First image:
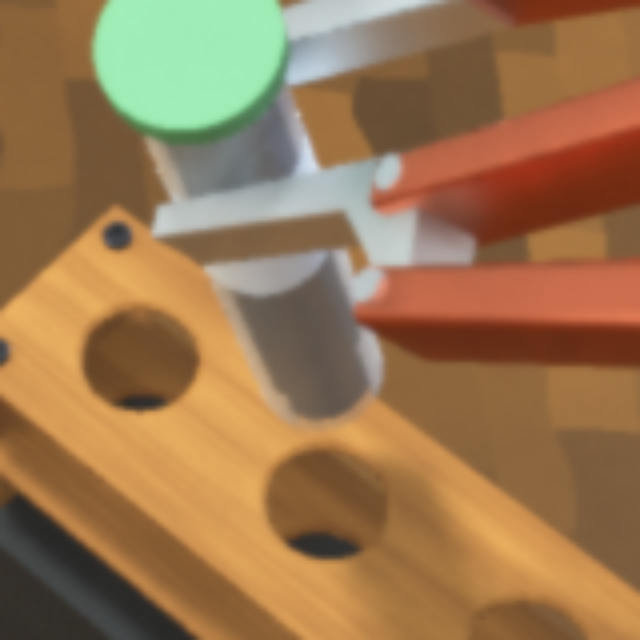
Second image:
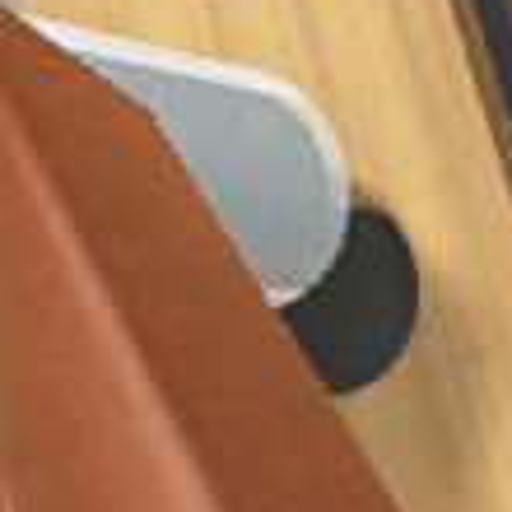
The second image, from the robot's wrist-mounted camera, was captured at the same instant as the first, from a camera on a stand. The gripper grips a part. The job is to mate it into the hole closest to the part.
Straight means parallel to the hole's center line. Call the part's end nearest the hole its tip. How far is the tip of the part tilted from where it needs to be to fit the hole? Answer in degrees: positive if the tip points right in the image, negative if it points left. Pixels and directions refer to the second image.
+14.9°
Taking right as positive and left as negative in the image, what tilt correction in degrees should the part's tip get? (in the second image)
-14.9°
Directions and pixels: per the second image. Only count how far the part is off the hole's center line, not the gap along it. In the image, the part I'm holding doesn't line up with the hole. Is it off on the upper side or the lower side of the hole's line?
upper
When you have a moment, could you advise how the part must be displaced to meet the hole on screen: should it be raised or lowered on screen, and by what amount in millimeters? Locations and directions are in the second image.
Lowered, 4.8 mm
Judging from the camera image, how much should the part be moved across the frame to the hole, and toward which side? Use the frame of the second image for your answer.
1.3 mm toward the left
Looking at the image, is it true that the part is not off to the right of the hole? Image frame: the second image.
No
